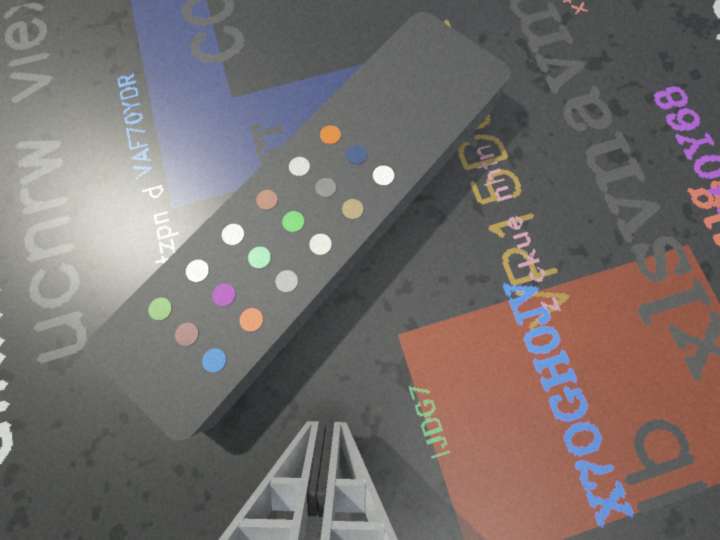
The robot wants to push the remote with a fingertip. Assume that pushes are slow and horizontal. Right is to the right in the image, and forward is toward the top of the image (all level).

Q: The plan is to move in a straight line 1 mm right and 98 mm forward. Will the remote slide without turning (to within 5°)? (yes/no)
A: yes

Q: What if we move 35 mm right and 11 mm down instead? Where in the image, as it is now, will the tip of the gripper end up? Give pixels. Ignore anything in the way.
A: (437, 426)

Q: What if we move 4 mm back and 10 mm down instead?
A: (329, 441)
